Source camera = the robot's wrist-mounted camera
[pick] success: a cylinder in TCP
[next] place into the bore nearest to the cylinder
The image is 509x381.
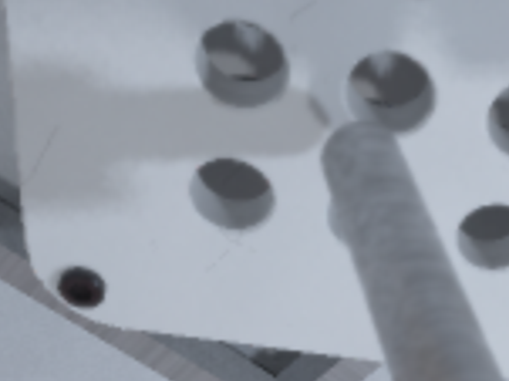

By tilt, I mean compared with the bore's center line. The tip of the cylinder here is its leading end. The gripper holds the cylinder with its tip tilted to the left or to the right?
The tip is tilted to the left.

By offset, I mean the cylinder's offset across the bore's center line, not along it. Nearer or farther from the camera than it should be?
farther

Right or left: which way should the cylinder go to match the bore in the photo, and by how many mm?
Right, 2.6 mm

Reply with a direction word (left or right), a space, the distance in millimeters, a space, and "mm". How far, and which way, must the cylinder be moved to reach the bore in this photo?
right 2.6 mm
